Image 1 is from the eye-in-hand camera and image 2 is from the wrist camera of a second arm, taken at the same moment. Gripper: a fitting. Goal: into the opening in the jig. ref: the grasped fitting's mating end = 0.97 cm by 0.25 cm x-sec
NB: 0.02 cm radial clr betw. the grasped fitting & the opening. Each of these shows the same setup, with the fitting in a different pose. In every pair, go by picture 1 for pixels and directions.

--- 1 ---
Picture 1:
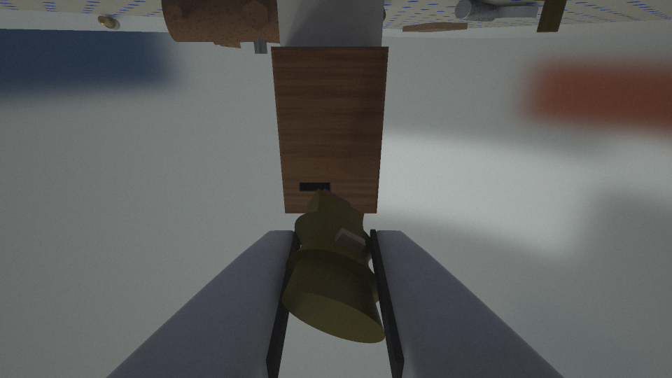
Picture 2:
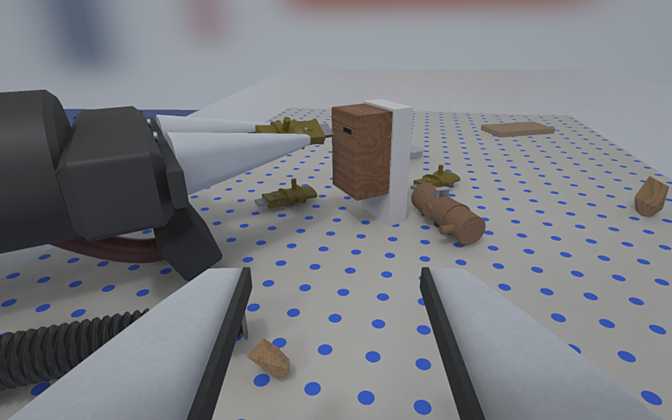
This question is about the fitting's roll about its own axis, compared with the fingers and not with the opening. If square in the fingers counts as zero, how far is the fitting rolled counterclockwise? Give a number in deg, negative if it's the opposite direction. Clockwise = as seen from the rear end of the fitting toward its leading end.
-32
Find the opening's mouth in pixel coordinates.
(315, 186)
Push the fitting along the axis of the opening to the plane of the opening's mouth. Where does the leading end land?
(335, 186)
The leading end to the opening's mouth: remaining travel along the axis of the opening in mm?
8.2 mm

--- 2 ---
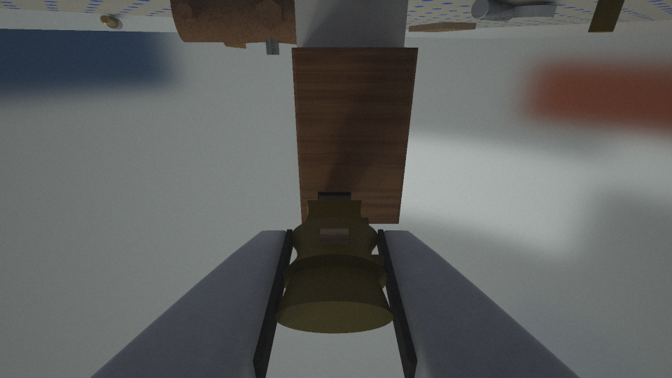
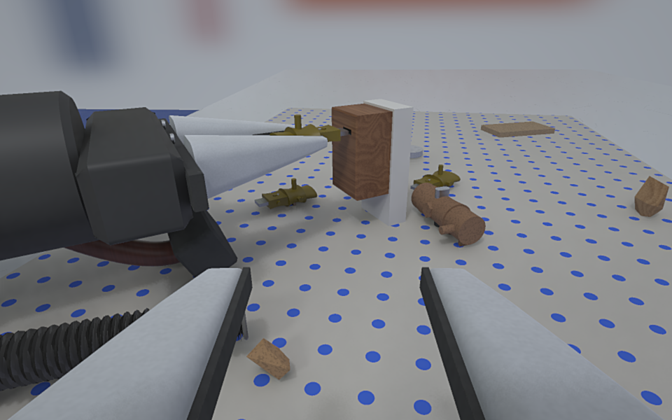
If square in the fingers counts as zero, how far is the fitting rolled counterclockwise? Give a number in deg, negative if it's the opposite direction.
0
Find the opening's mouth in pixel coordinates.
(334, 196)
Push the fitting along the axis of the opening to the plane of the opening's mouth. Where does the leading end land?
(334, 196)
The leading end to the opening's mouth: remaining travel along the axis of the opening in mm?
1.7 mm

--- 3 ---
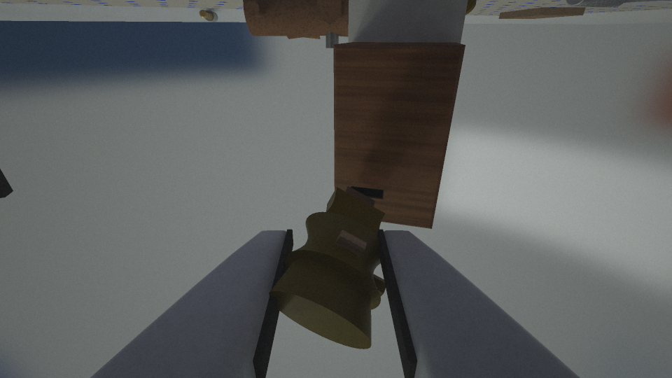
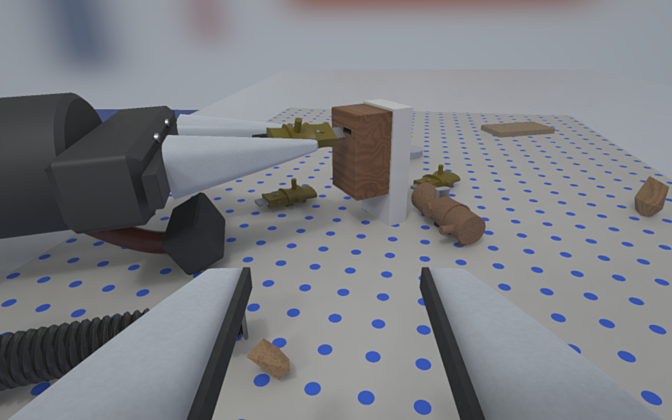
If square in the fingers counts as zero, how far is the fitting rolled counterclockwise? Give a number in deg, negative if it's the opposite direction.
-25
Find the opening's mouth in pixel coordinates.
(366, 192)
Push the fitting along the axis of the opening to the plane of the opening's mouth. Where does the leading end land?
(362, 189)
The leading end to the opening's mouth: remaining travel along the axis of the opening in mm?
4.2 mm

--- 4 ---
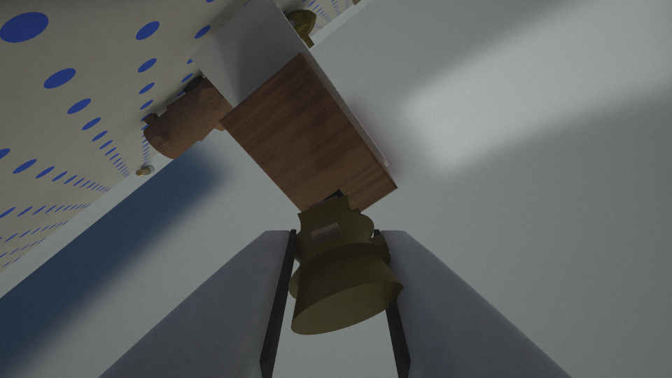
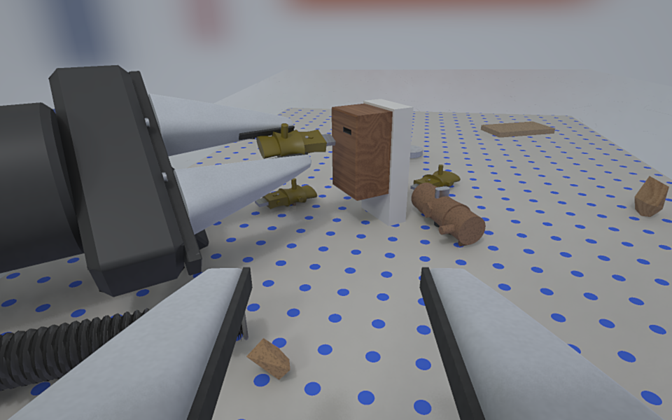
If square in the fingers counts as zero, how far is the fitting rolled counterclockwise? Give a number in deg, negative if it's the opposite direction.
20
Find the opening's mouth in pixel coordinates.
(329, 200)
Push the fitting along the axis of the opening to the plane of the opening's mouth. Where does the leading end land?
(324, 191)
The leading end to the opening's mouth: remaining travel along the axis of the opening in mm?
9.7 mm

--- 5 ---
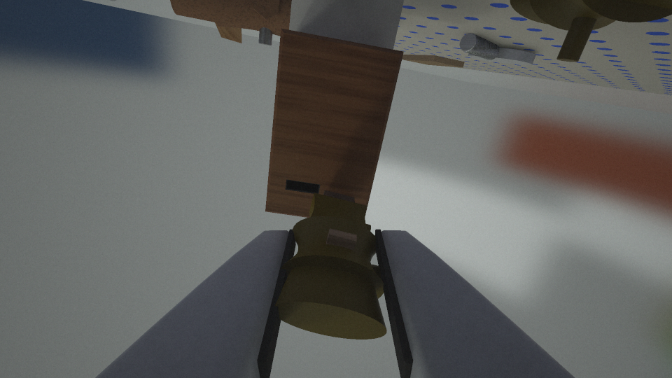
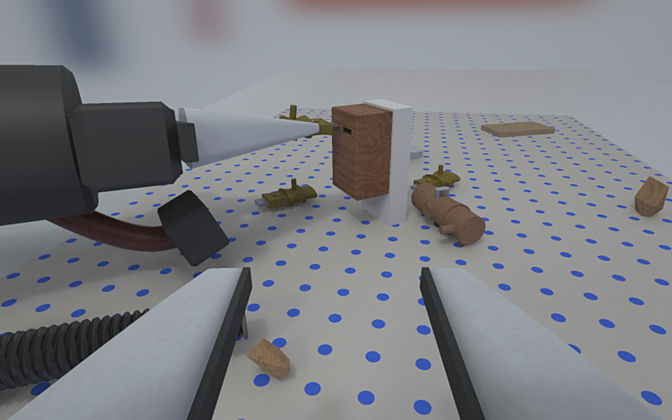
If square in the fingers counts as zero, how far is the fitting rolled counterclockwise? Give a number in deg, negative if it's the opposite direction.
-15
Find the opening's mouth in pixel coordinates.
(302, 187)
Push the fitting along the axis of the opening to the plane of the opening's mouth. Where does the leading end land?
(338, 194)
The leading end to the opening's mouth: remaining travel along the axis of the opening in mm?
1.6 mm
